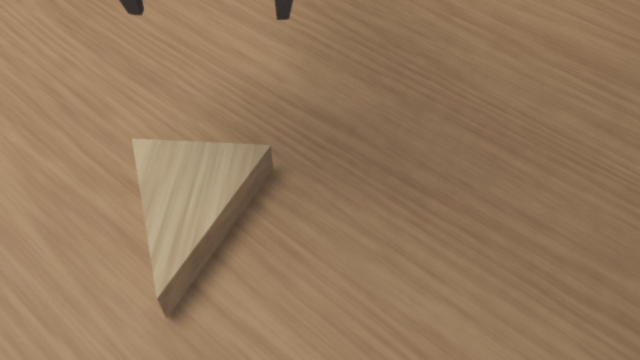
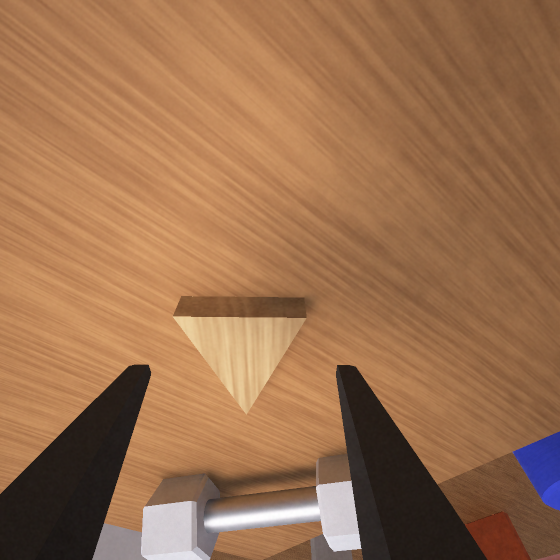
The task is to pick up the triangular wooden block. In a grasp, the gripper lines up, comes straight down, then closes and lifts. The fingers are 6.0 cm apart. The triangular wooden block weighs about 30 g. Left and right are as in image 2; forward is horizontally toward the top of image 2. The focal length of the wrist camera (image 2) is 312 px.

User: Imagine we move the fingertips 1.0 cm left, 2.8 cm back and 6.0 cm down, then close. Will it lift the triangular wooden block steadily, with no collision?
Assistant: No.

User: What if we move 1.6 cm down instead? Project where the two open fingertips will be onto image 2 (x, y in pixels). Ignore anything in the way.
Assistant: [164, 333] and [329, 334]

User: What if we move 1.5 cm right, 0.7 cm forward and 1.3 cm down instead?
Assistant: [201, 323] and [376, 324]

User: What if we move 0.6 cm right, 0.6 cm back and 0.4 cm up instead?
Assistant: [170, 391] and [356, 392]

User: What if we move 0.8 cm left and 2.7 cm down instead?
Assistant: [153, 314] and [306, 315]

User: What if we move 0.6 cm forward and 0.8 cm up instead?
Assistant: [135, 376] and [342, 377]

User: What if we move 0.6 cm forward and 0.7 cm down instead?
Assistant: [153, 338] and [334, 339]

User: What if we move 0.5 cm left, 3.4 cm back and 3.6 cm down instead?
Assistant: [180, 357] and [306, 357]
